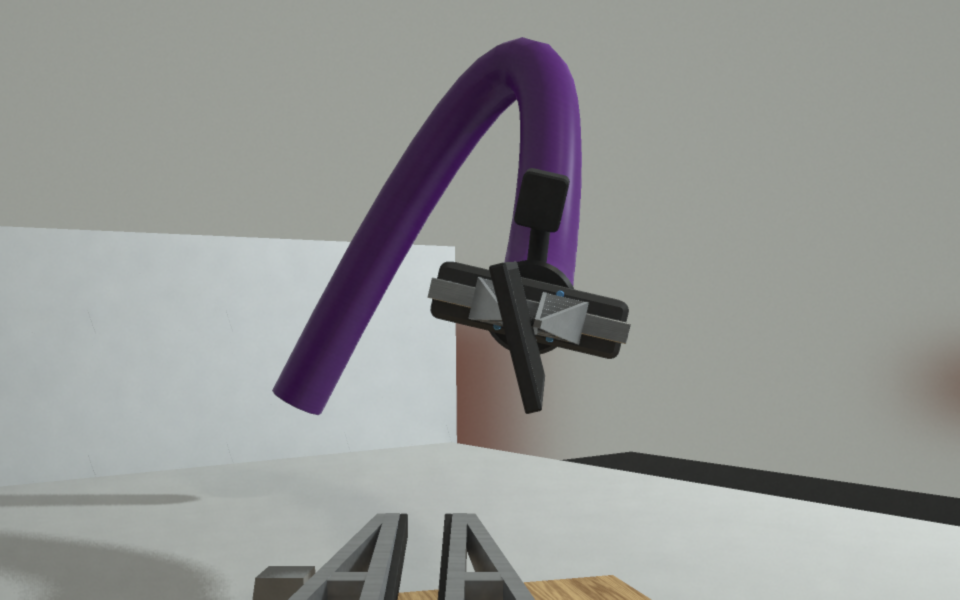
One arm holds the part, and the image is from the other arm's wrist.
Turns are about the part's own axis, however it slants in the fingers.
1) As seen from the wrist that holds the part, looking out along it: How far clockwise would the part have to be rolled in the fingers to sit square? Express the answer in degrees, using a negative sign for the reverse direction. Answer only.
-27
